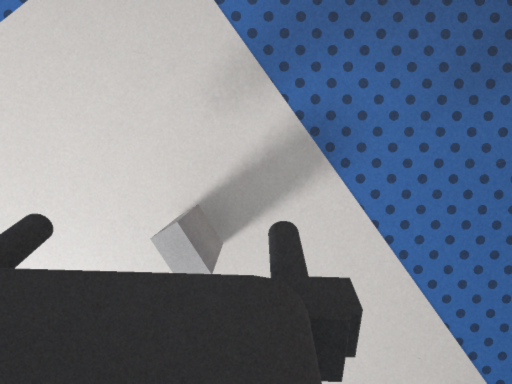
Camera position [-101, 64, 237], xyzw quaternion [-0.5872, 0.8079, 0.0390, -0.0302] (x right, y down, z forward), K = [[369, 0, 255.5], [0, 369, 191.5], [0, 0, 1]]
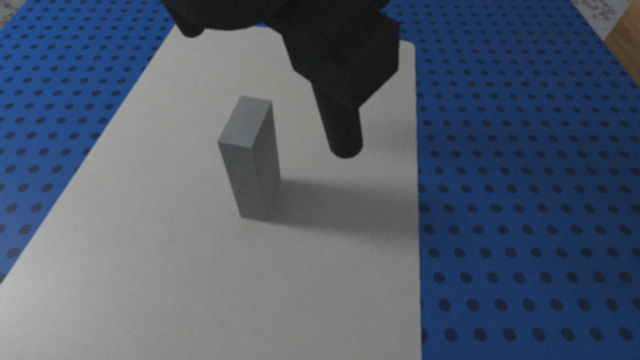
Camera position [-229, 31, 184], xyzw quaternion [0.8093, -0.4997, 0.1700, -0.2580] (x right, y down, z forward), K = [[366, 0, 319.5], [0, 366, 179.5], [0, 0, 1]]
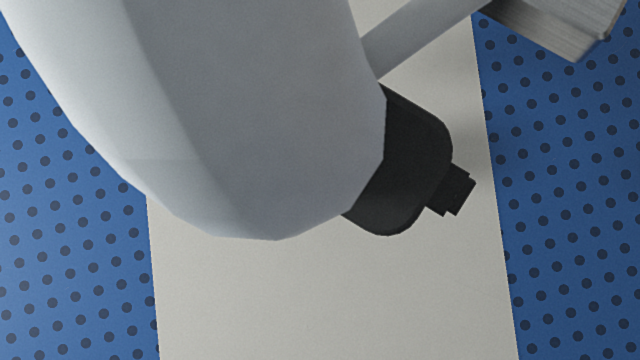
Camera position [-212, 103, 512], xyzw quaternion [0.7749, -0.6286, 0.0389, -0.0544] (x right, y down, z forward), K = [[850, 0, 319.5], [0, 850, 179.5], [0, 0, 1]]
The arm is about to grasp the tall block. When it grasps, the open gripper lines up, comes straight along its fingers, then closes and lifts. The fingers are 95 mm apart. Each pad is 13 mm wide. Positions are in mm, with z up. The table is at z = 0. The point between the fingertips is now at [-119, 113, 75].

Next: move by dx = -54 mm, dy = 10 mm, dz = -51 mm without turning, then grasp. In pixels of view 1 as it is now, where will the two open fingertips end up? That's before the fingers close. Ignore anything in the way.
[118, 300] and [277, 304]

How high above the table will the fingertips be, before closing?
24 mm

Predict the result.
The fingers miss it, and close on air.
